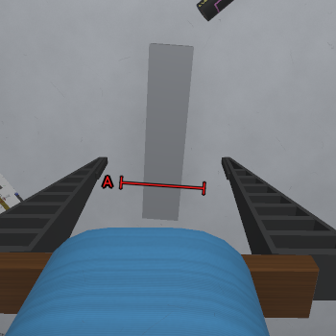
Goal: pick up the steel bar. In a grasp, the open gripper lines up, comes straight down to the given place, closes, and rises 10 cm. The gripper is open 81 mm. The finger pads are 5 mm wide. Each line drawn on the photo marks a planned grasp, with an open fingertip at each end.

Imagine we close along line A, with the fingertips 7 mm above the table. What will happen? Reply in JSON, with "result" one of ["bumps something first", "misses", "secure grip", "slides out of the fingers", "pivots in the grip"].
{"result": "pivots in the grip"}
